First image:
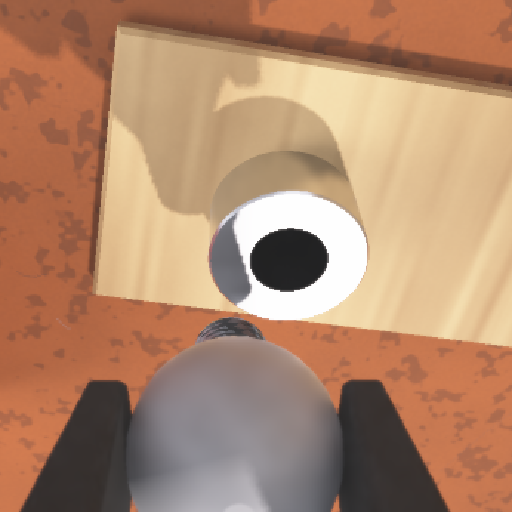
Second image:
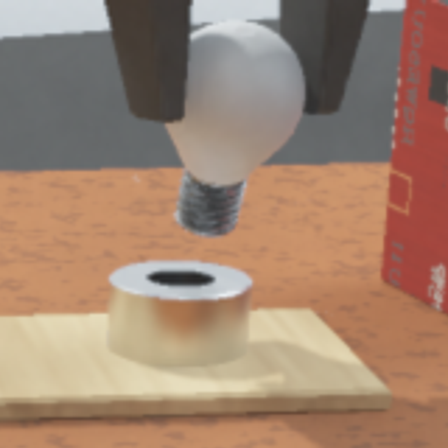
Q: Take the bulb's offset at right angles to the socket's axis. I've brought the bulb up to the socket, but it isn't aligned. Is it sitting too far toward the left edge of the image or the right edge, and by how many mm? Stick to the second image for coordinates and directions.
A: The right edge, 4 mm
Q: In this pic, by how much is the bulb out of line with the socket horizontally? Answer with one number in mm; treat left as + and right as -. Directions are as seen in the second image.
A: -4 mm
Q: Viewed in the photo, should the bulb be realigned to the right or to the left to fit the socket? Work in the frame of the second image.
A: Left
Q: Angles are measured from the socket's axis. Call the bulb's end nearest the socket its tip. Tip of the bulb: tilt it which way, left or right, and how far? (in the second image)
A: 7° to the right
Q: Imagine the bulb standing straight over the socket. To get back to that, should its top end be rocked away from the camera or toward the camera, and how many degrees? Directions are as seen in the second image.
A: Away from the camera, 20 degrees.
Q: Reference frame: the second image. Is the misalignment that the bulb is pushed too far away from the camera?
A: Yes
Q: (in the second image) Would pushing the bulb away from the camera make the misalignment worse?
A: Yes
